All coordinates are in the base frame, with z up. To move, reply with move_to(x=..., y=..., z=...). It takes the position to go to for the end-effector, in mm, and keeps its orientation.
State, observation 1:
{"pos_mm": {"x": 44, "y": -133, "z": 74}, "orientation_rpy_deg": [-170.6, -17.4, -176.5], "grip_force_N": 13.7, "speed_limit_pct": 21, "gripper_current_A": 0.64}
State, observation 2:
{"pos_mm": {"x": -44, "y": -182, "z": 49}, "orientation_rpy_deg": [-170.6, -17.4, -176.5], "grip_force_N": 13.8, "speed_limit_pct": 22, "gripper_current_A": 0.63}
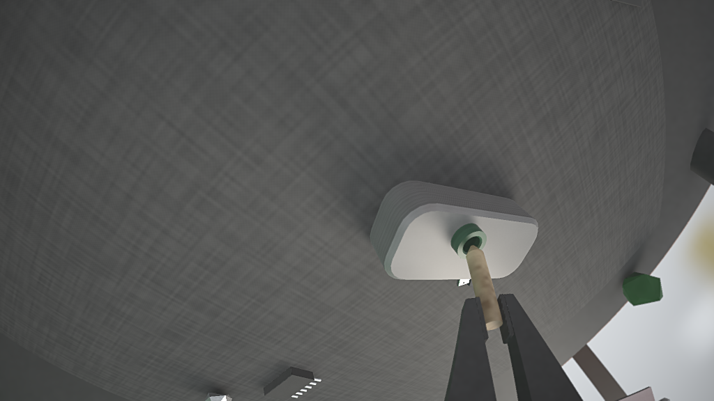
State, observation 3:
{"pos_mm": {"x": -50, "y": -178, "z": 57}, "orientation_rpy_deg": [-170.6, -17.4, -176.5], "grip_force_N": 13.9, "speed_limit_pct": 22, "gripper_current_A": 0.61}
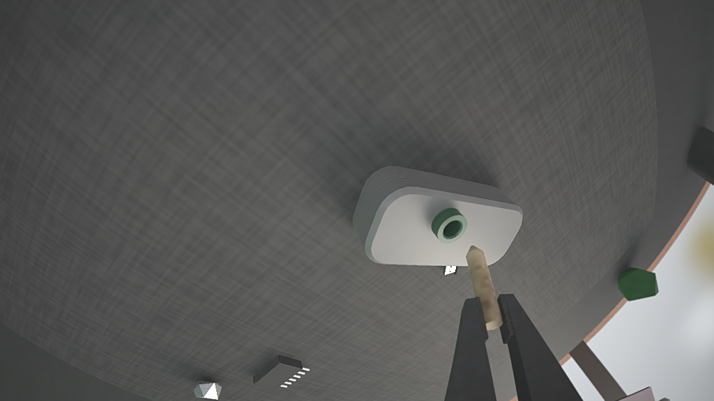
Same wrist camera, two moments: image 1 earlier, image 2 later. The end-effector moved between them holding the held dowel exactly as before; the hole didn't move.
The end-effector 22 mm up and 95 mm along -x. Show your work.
Now at {"x": -50, "y": -178, "z": 57}
Move by {"x": -95, "y": 0, "z": 22}
x: -50 - 95 = -145
y: -178 + 0 = -178
z: 57 + 22 = 79
Answer: move_to(x=-145, y=-178, z=79)
